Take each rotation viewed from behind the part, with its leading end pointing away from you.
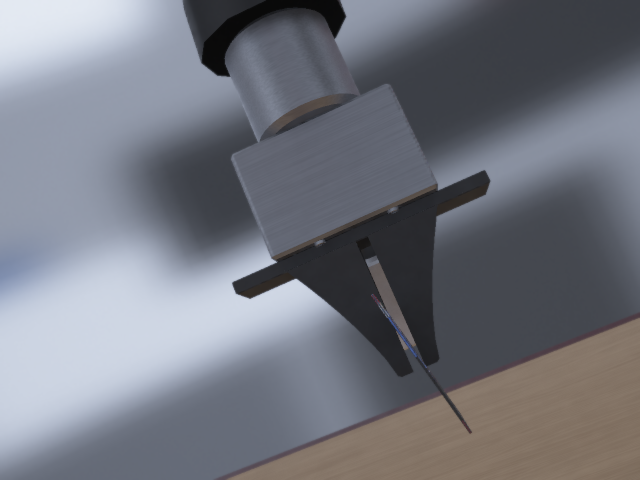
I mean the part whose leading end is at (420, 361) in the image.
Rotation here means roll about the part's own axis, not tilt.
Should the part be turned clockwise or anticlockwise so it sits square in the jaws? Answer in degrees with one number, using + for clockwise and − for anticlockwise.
-12
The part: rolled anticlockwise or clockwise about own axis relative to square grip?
clockwise
